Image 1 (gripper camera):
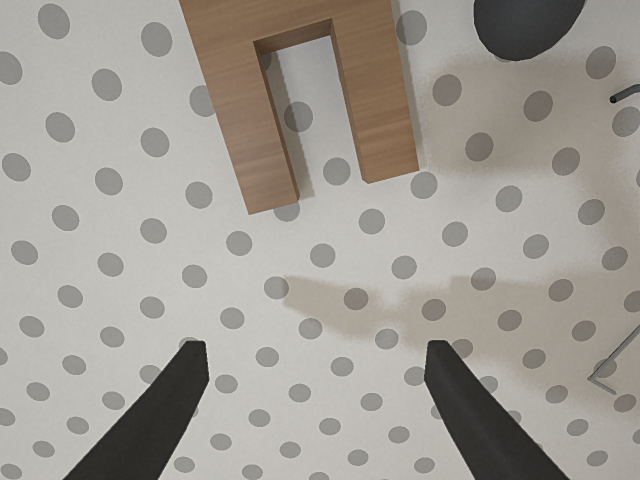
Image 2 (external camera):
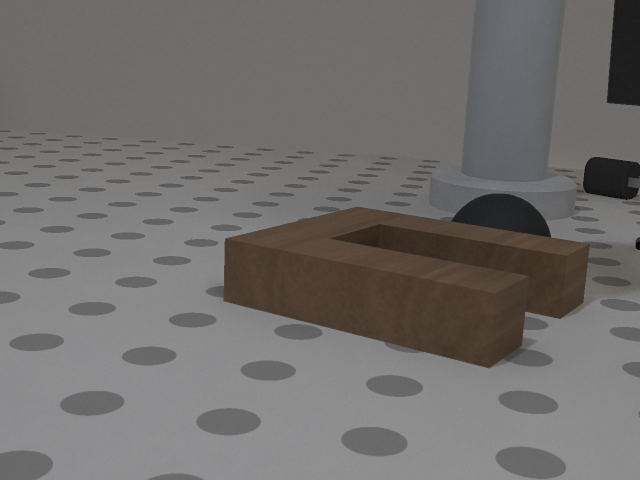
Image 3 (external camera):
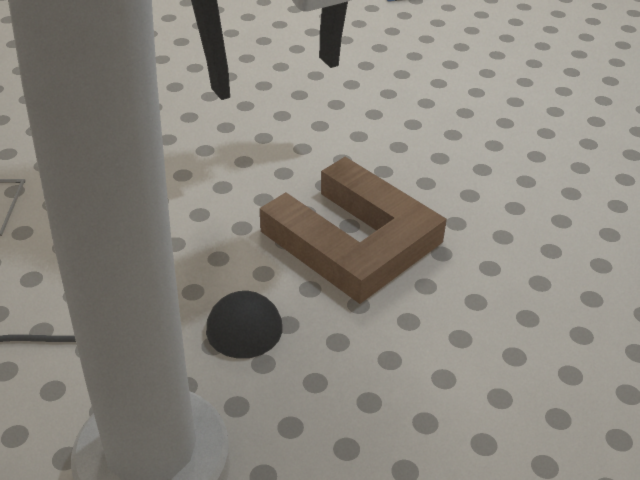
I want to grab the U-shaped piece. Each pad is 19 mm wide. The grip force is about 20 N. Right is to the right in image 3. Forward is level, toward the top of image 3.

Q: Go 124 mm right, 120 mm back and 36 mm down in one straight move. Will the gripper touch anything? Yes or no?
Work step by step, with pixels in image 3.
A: Path of the gripper's tip: [276, 76] to [447, 214]
Height above the table: 84 mm to 48 mm
Nothing is in the way.
Answer: No
